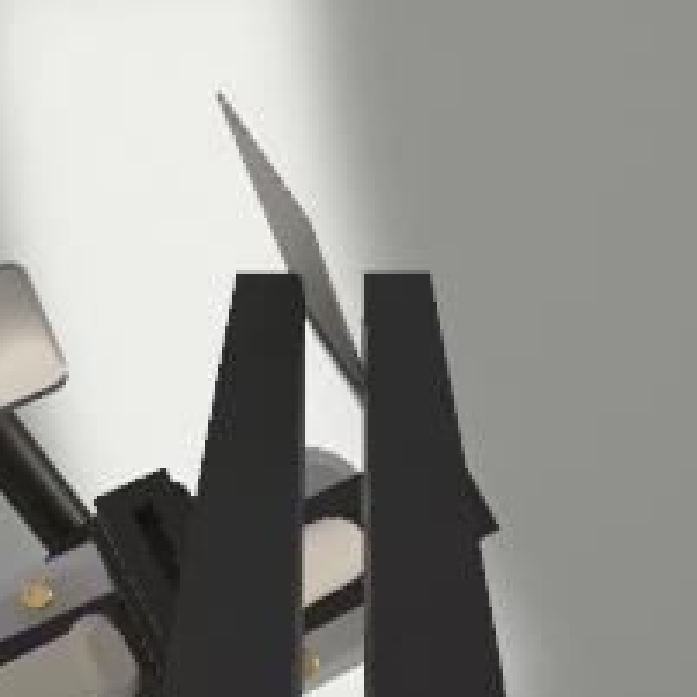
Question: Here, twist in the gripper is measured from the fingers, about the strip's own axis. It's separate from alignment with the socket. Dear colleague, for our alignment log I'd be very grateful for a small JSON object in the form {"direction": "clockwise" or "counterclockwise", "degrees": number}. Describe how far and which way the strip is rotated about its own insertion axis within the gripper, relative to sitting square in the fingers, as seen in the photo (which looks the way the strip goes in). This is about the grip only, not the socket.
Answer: {"direction": "counterclockwise", "degrees": 30}

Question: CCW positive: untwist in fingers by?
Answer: -30°

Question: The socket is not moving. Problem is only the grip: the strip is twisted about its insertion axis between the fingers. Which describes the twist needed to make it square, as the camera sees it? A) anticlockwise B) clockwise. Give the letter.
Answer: B

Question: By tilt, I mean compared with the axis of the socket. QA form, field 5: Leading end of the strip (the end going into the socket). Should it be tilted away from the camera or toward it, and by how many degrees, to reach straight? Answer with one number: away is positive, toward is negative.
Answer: -7°

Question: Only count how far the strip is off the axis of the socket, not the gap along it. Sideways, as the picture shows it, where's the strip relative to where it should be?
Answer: Too far right

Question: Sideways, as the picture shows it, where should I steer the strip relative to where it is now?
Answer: Further left

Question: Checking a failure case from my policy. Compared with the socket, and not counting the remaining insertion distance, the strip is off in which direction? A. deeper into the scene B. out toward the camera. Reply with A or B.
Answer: A

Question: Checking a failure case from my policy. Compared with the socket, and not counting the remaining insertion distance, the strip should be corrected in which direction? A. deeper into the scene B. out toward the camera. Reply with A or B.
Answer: B

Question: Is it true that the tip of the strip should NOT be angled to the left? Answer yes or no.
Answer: no

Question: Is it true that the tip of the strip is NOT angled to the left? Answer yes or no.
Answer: yes

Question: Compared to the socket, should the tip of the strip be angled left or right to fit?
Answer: Left.
